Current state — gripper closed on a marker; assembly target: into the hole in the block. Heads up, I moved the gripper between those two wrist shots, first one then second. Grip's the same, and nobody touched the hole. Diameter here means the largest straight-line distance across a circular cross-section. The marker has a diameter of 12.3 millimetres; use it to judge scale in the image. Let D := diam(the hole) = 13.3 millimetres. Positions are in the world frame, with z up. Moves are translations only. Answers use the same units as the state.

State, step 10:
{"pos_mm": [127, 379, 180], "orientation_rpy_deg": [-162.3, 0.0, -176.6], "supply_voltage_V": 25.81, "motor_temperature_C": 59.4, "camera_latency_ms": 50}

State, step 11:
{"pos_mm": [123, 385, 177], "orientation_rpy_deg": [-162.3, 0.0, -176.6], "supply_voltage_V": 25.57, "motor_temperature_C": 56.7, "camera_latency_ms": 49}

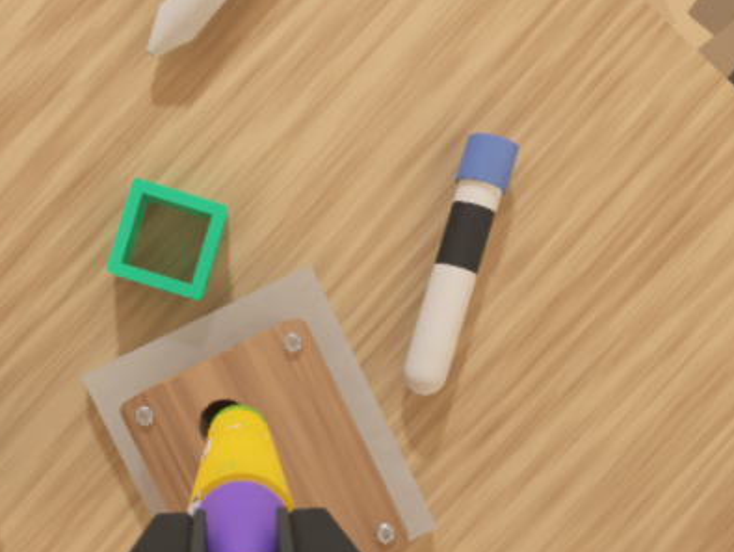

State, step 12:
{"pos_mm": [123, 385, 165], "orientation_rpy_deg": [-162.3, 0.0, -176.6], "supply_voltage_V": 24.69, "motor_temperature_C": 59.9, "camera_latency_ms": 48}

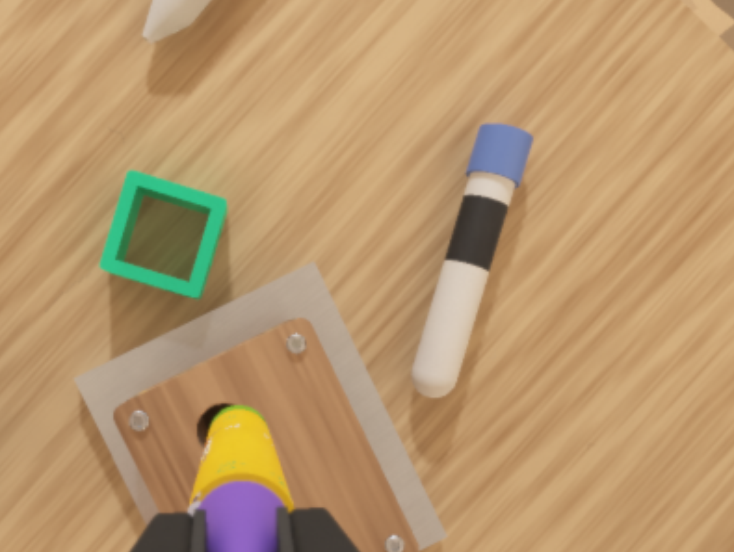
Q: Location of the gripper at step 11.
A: [123, 385, 177]
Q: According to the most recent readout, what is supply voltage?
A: 24.69 V
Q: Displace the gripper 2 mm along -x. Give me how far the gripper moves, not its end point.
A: [-2, 0, 0]
